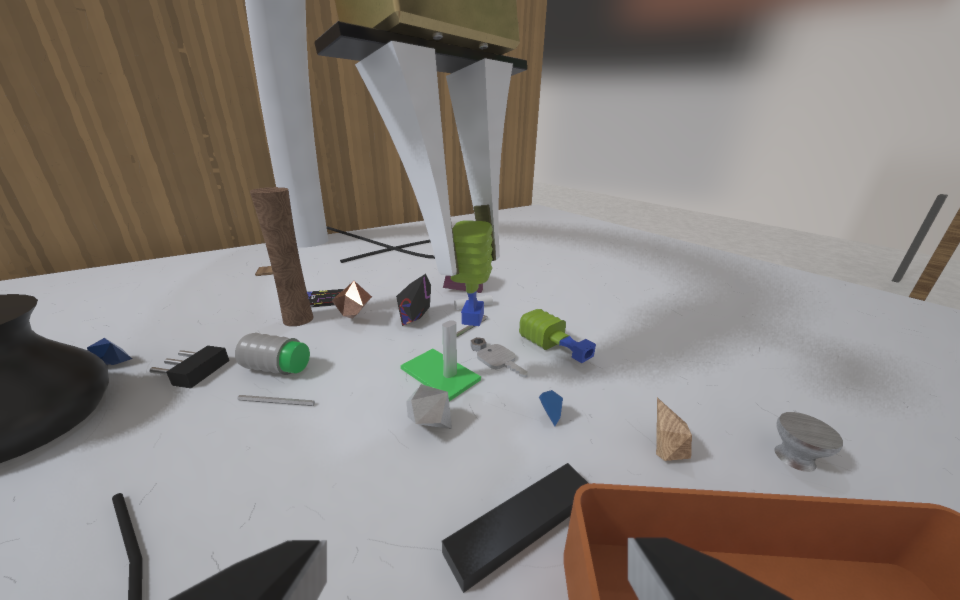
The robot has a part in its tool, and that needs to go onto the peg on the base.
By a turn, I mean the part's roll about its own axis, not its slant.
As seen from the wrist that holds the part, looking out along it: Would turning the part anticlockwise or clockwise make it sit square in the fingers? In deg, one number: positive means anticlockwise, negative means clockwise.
-31
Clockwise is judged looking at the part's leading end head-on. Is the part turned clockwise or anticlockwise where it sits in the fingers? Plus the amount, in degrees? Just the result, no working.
Clockwise, 31°
